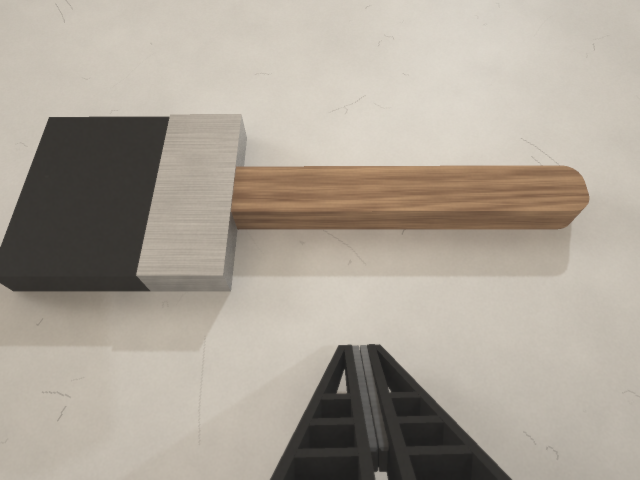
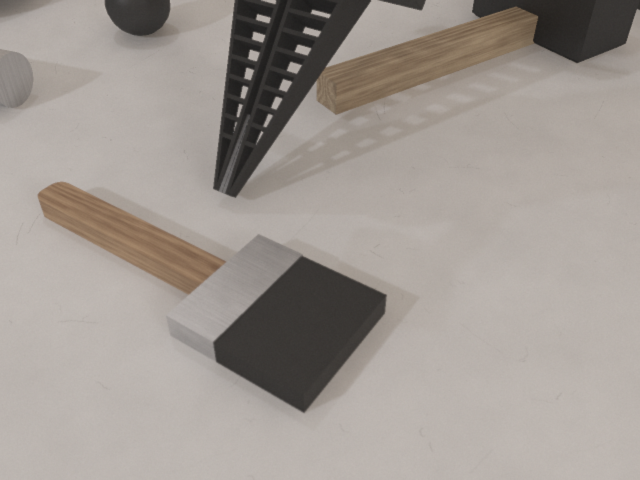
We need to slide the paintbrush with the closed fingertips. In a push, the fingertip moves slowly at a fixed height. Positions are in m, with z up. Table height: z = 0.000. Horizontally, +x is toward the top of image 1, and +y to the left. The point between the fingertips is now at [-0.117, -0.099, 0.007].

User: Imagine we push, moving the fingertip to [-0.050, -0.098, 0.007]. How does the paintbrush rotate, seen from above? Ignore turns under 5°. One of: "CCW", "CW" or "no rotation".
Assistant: CCW

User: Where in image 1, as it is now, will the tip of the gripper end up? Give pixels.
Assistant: [349, 164]

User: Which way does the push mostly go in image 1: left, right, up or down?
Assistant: up

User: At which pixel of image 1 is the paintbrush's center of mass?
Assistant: [229, 197]

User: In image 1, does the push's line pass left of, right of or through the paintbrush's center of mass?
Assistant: Right of it
